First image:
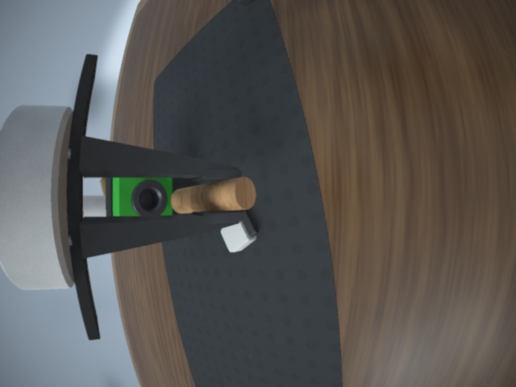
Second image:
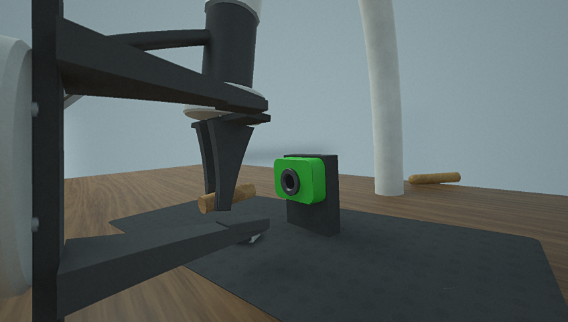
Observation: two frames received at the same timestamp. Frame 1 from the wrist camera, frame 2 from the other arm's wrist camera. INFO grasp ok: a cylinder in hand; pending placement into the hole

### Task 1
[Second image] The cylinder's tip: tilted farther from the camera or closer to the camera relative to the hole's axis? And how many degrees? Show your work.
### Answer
If it were straight, the cylinder would be seen about 61° from end-on
It's seen about 57° from end-on
Its back end leans 61 - 57 = 4° closer to the camera, so its tip points farther from the camera
Answer: Farther, 4°
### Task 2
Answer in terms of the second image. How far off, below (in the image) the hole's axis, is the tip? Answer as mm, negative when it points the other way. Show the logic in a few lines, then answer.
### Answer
Tip at (251, 189), hole at (288, 182)
Gap along the axis ≈ 53.0 mm
Pushed straight in, it lands at (288, 182)
Its miss has a component of 0.2 px down in the image
Scale that way ≈ 0.82 px/mm
Offset = 0.2 / 0.82 = 0.2 mm
Answer: 0.2
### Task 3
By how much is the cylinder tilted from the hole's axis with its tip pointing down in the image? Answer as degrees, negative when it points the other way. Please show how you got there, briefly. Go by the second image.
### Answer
Tip at (251, 189)
50 mm back along its center line: (209, 202)
If it were straight, that would be at (206, 198)
The difference has a component of 5.0 px down in the image
At about 1.04 px/mm, that's 5.0 / 1.04 = 4.8 mm
Its back end leans asin(4.8 / 50) = 6° that way, so its tip points up in the image
Answer: -6
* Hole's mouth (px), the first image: (150, 199)
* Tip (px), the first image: (181, 201)
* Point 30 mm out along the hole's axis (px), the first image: (165, 200)
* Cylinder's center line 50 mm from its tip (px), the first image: (234, 194)
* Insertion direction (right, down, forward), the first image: [-0.75, 0.00, 0.66]
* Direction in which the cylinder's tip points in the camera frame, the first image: [-0.79, 0.09, 0.60]
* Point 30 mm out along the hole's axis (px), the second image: (268, 186)
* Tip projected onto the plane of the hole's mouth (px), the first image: (151, 199)
